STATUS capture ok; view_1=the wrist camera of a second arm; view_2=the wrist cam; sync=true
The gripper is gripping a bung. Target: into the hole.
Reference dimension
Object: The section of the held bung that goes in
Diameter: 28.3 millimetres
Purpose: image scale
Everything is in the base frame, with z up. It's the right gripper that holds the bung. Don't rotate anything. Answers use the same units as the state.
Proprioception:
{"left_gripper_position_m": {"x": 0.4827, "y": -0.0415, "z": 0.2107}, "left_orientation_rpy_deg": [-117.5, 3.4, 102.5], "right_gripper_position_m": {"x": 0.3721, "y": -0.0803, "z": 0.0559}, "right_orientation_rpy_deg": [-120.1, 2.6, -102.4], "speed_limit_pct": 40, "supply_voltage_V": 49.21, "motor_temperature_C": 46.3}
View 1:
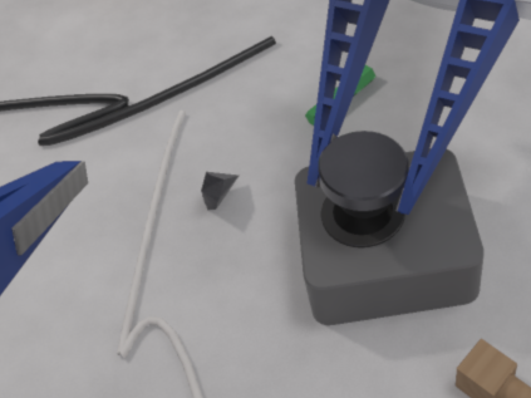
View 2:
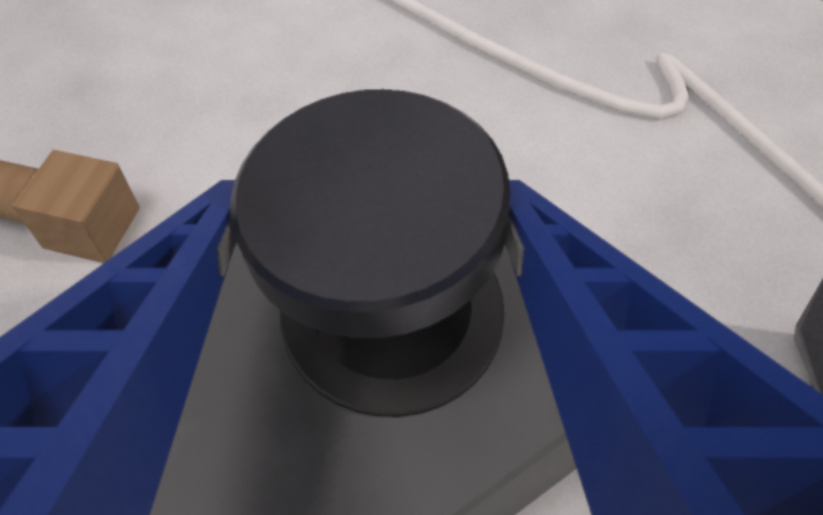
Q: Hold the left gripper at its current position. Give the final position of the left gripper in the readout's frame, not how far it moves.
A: {"x": 0.4827, "y": -0.0415, "z": 0.2107}

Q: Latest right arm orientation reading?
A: [-120.1, 2.6, -102.4]

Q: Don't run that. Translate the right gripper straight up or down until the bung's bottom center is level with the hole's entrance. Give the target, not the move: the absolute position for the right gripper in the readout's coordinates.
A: {"x": 0.3721, "y": -0.0803, "z": 0.0452}
